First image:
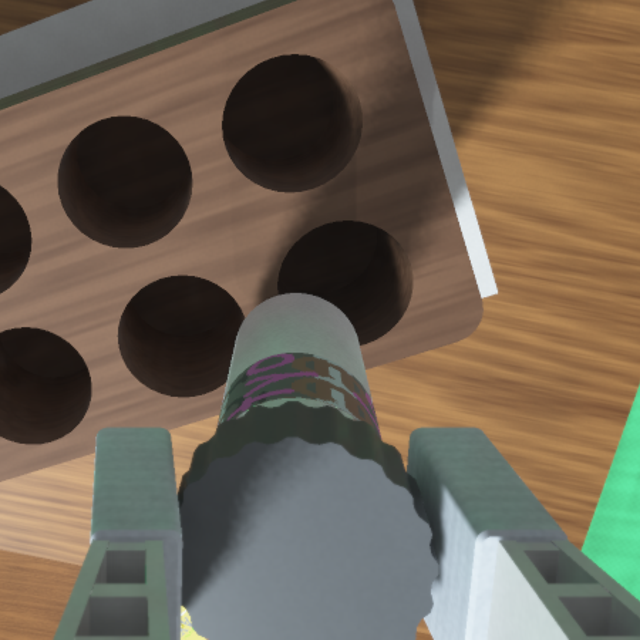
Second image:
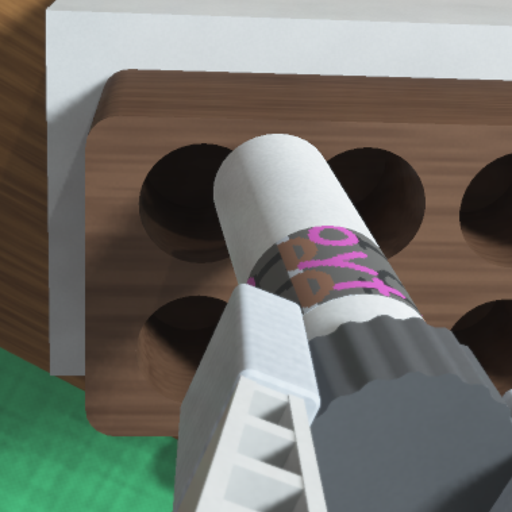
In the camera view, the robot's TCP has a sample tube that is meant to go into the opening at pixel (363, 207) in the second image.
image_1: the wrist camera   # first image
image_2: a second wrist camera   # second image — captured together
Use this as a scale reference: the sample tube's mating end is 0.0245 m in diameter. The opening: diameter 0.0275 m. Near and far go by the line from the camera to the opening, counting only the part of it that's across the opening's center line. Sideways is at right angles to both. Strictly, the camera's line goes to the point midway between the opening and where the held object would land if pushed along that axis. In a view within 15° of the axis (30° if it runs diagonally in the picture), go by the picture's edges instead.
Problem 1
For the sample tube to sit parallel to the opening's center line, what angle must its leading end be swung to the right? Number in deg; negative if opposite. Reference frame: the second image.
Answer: 1
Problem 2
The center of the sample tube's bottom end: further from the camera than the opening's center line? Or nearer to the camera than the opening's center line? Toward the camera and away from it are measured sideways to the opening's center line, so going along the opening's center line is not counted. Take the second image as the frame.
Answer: Nearer
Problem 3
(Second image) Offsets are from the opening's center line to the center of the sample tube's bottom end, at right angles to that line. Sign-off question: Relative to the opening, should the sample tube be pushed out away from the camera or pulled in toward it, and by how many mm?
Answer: Out away from the camera, 16.9 mm
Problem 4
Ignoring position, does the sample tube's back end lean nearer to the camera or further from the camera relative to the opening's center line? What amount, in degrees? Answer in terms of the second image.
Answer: Further, 8°
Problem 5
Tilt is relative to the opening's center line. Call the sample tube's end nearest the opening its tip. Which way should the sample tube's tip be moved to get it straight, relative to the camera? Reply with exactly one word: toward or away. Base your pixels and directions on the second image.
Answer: away
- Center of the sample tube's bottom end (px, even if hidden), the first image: (296, 351)
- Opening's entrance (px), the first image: (182, 337)
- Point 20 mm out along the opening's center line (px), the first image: (182, 377)
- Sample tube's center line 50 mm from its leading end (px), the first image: (297, 455)
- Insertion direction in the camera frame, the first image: [0.06, -0.24, 0.97]
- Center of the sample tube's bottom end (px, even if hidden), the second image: (271, 186)
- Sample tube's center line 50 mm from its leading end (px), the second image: (335, 330)
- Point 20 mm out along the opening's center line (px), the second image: (386, 243)
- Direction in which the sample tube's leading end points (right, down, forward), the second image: [-0.14, -0.38, 0.91]
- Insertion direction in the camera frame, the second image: [-0.06, -0.27, 0.96]
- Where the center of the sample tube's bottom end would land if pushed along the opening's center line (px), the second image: (267, 174)
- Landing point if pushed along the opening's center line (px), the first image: (292, 336)
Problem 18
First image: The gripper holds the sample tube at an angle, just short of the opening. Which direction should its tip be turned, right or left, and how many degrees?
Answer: Left, 6 degrees
